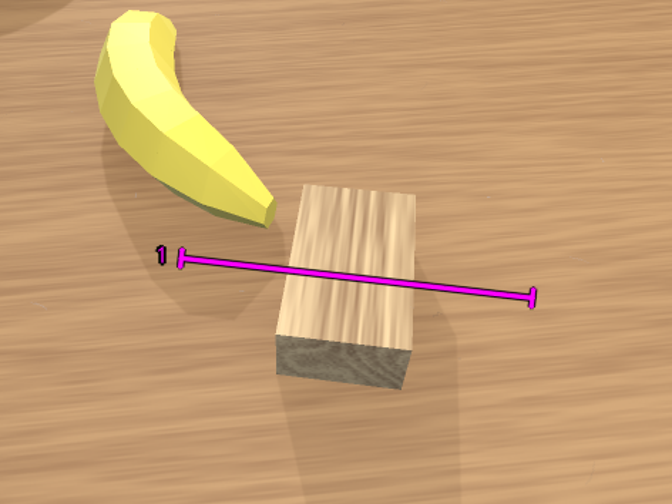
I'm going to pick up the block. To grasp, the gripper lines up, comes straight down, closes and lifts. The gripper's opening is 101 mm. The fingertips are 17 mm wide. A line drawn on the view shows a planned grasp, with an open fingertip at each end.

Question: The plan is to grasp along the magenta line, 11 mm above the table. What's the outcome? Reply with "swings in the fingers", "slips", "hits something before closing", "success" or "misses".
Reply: success
